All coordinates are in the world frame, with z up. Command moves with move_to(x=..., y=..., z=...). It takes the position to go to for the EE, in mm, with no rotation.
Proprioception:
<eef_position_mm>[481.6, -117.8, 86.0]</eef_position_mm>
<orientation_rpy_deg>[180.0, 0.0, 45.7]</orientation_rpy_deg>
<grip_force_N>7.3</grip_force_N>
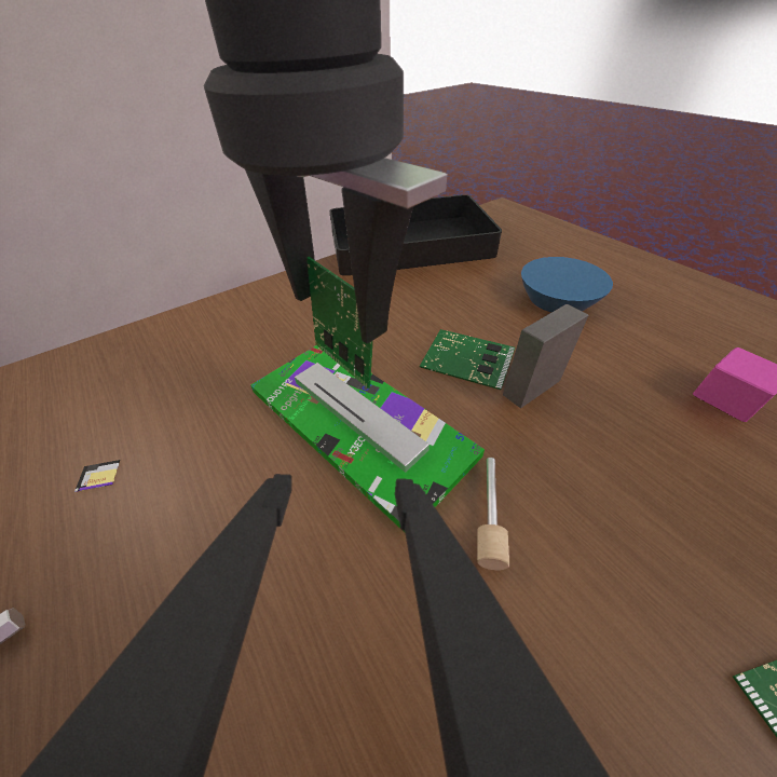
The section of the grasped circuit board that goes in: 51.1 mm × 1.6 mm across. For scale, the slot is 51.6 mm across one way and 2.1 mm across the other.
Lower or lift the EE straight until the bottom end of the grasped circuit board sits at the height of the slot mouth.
move_to(x=481.6, y=-117.8, z=57.1)
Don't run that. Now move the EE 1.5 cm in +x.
move_to(x=496.6, y=-117.8, z=86.0)
